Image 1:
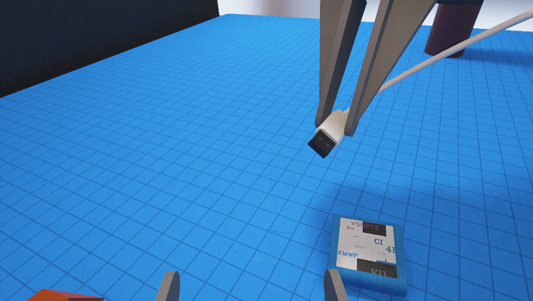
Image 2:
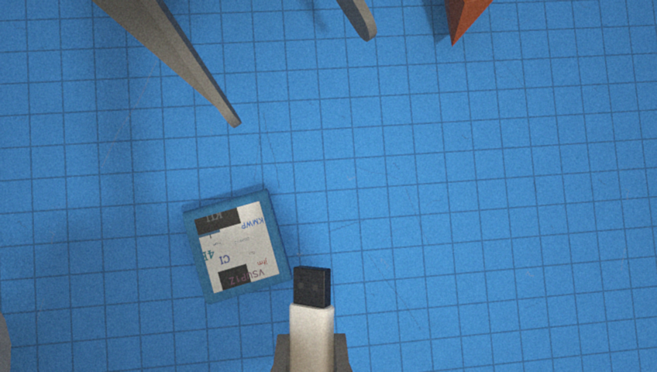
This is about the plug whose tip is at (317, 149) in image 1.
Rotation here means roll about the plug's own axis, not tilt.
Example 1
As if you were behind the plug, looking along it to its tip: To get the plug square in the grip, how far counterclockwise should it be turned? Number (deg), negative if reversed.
-32
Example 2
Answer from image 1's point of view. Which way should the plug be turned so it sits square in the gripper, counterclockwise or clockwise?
counterclockwise
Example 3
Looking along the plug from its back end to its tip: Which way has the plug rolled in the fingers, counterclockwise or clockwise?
counterclockwise
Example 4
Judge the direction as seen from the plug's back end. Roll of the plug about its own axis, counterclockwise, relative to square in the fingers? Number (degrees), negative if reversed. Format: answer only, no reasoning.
+32
